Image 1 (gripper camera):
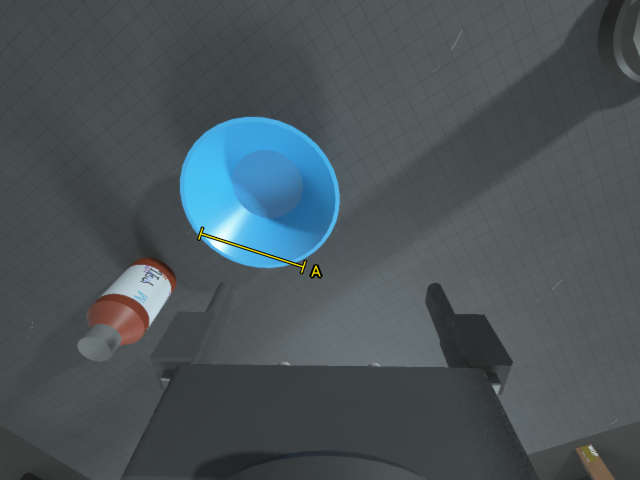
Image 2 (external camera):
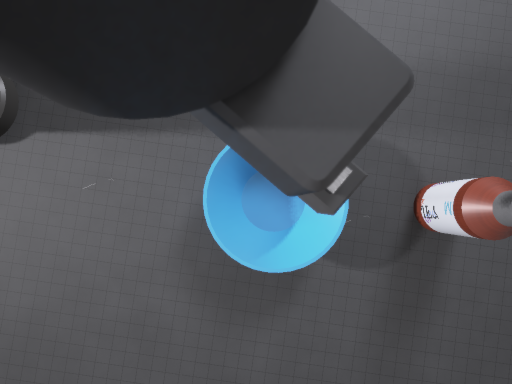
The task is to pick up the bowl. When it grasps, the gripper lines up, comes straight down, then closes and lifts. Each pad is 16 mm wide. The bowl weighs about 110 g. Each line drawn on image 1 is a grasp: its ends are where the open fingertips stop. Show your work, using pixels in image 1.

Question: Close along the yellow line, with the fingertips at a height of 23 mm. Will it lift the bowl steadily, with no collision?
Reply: Open fingertips: (200, 233) and (303, 266)
Way in: clear.
The fingers overlap it by 21 mm from their tips.
They meet a corner or a slope.
That's too steep for friction to hold.
Answer: No
